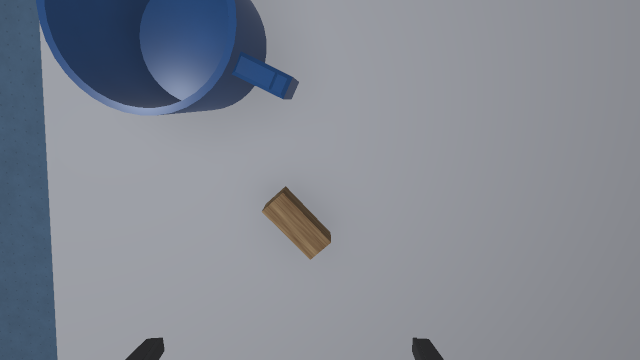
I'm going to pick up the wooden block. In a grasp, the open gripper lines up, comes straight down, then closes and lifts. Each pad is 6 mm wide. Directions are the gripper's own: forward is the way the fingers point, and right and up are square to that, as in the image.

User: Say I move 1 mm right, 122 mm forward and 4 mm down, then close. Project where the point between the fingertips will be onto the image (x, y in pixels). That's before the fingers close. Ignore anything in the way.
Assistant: (306, 228)

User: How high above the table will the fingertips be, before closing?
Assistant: 10 mm

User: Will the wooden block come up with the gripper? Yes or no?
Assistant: Yes

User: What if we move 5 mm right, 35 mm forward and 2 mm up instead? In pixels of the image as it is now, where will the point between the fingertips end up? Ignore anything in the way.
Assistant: (305, 288)

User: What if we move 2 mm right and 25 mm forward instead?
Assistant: (298, 303)

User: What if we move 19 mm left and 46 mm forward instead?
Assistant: (260, 278)

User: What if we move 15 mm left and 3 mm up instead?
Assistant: (248, 337)

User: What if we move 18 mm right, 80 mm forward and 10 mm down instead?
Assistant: (331, 264)
